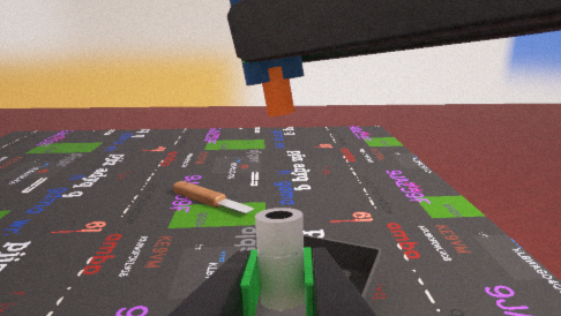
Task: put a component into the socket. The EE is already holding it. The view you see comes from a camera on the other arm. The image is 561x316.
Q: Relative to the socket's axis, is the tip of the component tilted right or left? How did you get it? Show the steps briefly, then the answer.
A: Tip at (281, 114)
10 mm back along its center line: (274, 73)
If it were straight, that would be at (279, 72)
The difference has a component of 5.8 px left
At about 4.13 px/mm, that's 5.8 / 4.13 = 1.4 mm
Its rear end leans asin(1.4 / 10) = 8° that way, so its tip points right
So: Right
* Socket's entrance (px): (279, 214)
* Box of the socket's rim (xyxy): [265, 210, 293, 219]
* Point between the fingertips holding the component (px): (246, 41)
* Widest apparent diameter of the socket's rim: 28 px
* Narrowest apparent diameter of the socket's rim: 9 px
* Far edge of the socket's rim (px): (279, 210)
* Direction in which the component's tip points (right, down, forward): [0.17, 0.96, 0.23]
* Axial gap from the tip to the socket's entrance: 26.2 mm
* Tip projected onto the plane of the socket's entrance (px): (285, 215)
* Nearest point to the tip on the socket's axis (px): (274, 114)
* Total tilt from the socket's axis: 8°
